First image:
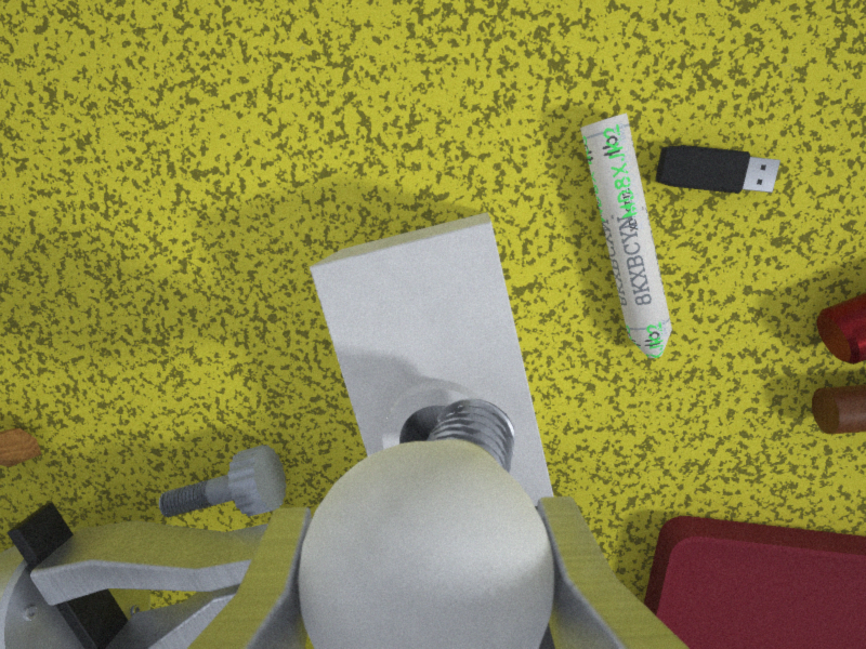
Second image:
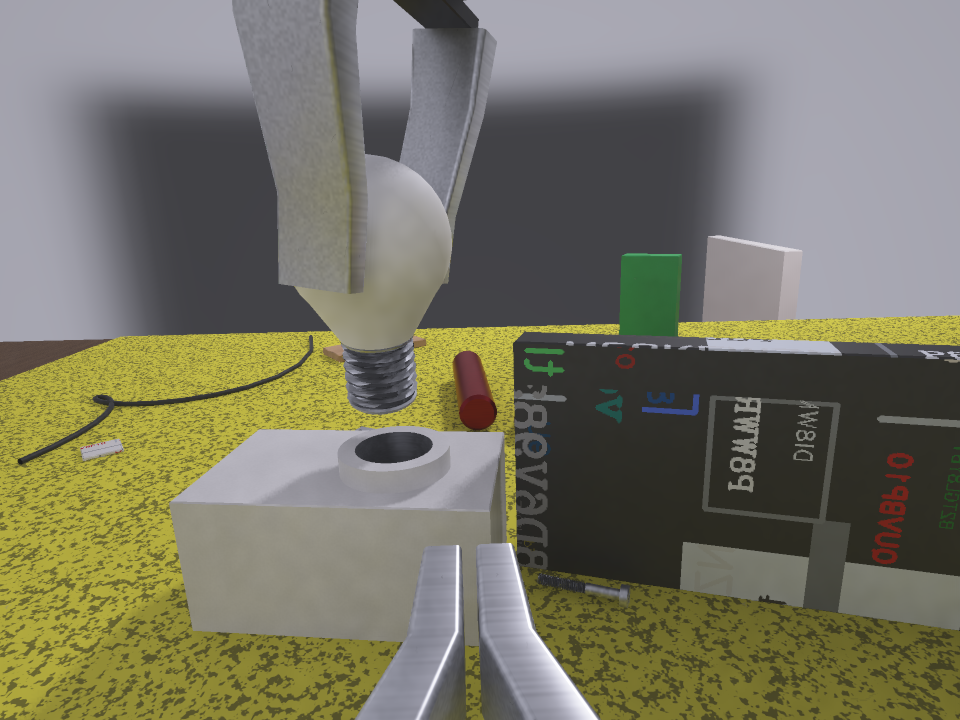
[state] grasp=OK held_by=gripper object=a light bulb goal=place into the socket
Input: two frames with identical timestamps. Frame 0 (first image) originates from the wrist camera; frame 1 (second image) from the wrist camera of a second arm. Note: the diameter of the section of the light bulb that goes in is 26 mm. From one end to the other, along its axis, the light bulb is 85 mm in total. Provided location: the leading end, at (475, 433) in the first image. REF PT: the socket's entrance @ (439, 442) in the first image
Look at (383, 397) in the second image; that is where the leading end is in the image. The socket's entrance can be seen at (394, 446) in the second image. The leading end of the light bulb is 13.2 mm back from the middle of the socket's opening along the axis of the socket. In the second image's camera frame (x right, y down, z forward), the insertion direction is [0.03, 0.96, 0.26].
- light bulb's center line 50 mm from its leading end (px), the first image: (436, 542)
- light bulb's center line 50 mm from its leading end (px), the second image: (370, 267)
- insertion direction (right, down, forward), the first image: [0.07, -0.25, 0.97]
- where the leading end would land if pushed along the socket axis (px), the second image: (385, 430)
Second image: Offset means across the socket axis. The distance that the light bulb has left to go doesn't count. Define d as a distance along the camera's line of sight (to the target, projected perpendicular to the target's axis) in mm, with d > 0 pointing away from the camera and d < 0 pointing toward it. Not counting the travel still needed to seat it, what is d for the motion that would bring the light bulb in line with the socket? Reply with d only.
-15.7
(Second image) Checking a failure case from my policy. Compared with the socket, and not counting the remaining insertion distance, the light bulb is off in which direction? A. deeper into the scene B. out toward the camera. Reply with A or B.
A
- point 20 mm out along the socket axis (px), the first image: (435, 471)
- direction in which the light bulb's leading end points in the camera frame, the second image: [0.01, 0.89, 0.45]
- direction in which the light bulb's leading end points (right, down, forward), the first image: [0.25, -0.33, 0.91]
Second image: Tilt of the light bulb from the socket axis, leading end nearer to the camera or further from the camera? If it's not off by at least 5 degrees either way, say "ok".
further
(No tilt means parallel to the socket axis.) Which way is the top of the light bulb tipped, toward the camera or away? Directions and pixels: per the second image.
toward
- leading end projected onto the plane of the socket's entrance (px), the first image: (475, 415)
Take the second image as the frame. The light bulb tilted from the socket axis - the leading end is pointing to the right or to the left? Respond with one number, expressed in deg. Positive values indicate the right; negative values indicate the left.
1
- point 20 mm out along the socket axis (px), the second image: (389, 392)
